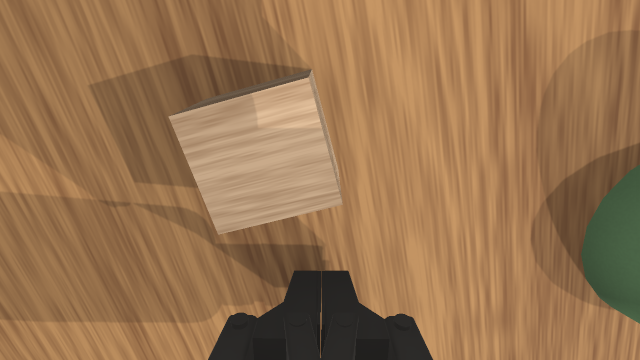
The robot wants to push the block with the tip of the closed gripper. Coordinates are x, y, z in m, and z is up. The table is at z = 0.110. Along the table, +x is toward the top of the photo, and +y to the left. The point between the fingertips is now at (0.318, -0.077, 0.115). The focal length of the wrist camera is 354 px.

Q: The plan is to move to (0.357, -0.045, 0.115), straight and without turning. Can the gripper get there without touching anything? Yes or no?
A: No

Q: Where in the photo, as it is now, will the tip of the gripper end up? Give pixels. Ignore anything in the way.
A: (213, 184)
